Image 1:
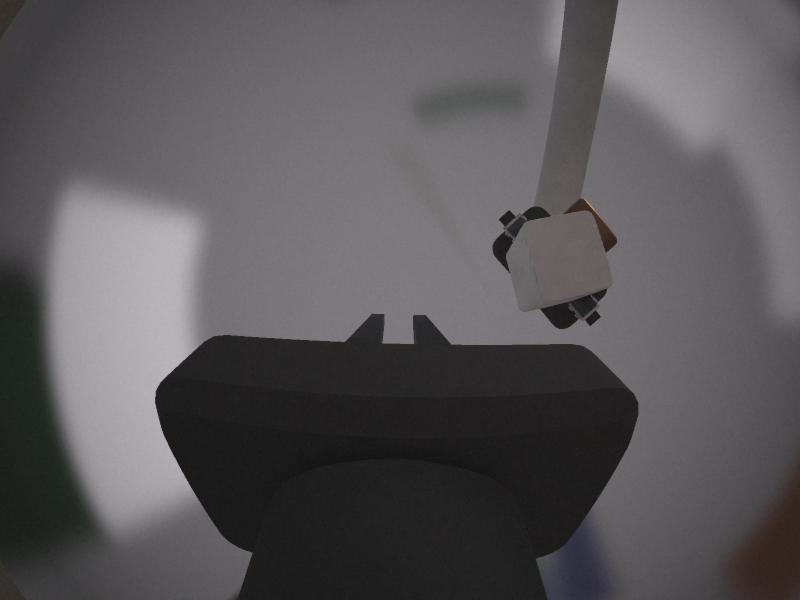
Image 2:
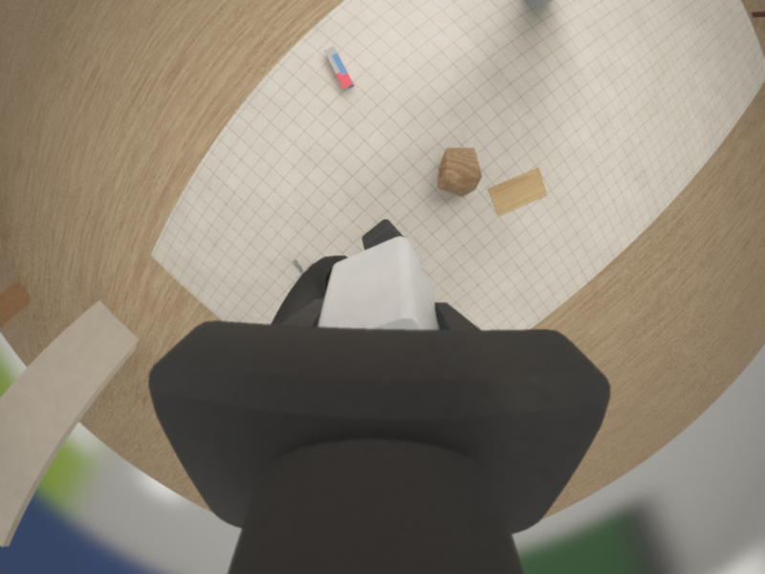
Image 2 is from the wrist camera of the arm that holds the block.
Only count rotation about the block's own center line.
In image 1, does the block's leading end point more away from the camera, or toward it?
Toward

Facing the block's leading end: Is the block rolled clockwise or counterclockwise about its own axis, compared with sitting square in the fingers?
Clockwise

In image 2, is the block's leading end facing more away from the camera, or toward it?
Away

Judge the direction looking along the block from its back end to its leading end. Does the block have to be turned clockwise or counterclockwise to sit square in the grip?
Clockwise
